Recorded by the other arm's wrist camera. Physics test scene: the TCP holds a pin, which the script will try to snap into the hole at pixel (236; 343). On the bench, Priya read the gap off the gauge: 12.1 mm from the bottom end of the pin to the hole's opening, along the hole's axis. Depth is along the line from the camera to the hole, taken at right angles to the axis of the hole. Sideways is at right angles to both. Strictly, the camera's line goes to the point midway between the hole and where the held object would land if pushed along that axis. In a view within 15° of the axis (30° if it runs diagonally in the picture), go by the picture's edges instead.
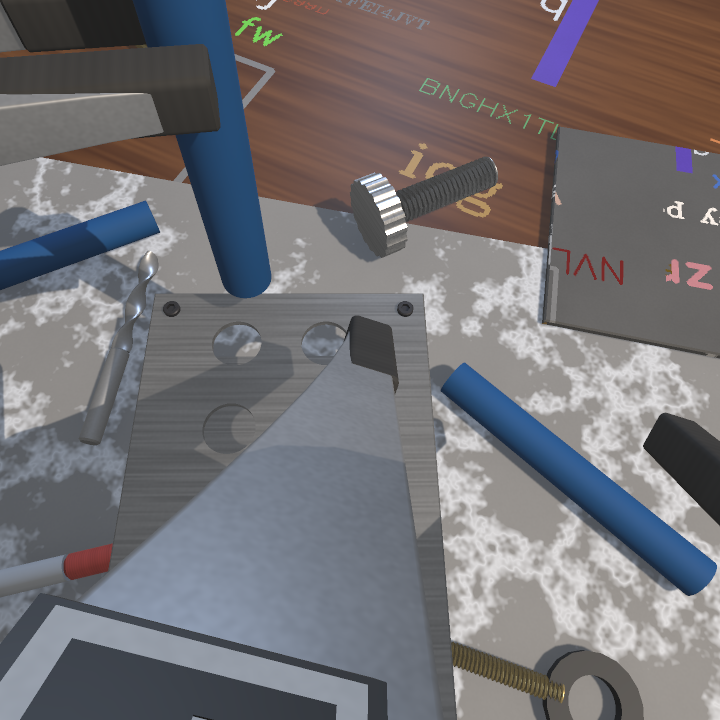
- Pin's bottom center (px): (246, 277)
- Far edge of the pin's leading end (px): (240, 258)
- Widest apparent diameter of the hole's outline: 50 px
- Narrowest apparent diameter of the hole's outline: 43 px
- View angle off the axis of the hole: 29 degrees
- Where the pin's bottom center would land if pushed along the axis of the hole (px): (253, 302)

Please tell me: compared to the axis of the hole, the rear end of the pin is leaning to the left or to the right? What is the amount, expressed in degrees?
1 degree right

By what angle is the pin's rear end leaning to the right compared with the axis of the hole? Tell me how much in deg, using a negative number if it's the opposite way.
1

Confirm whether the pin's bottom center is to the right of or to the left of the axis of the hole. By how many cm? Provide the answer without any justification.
0.76 cm right

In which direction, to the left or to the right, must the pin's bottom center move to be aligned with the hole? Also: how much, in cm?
0.76 cm left

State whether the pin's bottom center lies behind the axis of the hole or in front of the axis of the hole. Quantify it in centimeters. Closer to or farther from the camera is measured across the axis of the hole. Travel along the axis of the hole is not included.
1.04 cm behind

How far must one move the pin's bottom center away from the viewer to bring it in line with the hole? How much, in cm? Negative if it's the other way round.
-1.04
